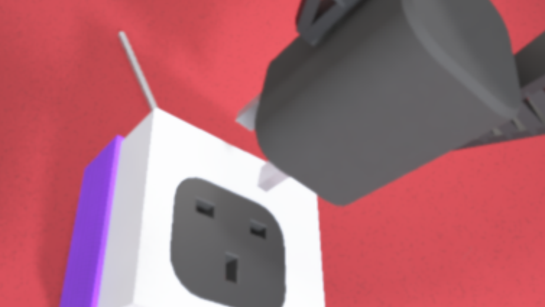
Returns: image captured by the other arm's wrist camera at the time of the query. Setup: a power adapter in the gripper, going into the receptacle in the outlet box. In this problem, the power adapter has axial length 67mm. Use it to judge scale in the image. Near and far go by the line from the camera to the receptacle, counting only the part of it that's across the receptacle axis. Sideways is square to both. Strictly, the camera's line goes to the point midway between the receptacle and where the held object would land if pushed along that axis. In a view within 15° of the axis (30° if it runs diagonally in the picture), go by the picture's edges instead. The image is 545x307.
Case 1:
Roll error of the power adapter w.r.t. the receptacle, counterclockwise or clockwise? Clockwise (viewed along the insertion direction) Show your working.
Across its tip, its midline runs from [230, 138] to [299, 184]
Matched to the receptacle, that would run from [229, 146] to [300, 177]
So it's rolled about 12° clockwise
Answer: Clockwise
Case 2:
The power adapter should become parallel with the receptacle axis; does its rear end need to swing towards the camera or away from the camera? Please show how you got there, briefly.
If it were straight, the power adapter would be seen about 53° from end-on
It's seen about 51° from end-on
Its rear end leans 53 - 51 = 2° towards the camera, so its tip points away from the camera
Answer: Away
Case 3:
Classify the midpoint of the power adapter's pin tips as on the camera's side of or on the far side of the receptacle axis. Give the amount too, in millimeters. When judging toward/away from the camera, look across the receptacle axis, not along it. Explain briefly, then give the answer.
Tip at [265, 162], receptacle at [232, 246]
Gap along the axis ≈ 15.6 mm
Pushed straight in, it lands at [233, 183]
Its miss has a component of 32.8 px away from the camera
Scale that way ≈ 2.11 px/mm
Offset = 32.8 / 2.11 = 15.5 mm
Answer: Far side, 15.5 mm
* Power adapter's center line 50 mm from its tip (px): [400, 65]
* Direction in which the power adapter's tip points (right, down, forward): [-0.53, 0.38, 0.76]
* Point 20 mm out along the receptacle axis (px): [277, 223]
